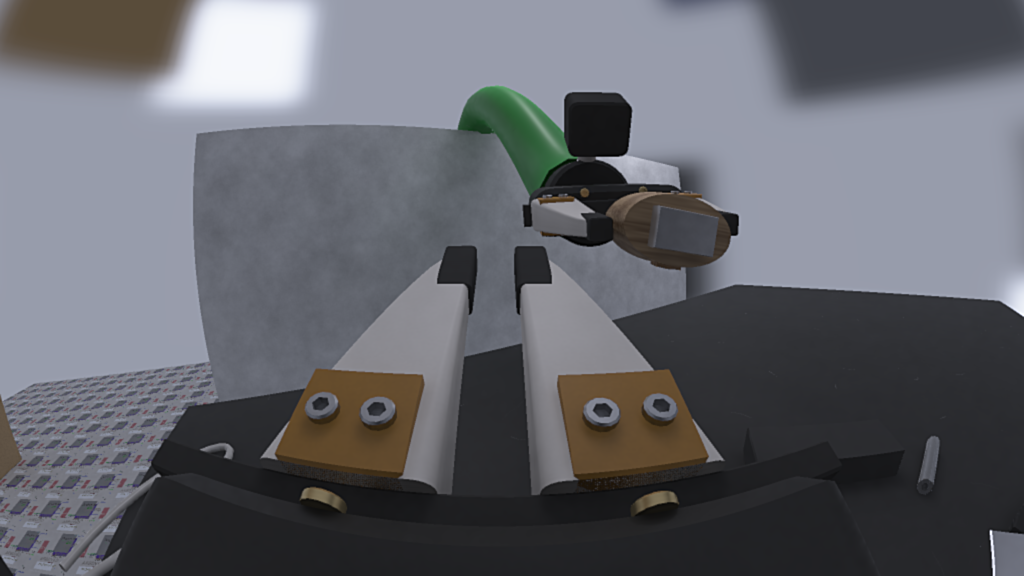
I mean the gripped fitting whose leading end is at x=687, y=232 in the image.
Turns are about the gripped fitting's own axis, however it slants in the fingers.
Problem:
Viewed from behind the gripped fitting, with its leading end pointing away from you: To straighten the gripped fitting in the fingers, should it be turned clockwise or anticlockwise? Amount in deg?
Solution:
clockwise, 11 degrees

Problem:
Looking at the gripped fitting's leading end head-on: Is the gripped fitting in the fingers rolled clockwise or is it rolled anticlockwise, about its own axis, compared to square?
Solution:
clockwise
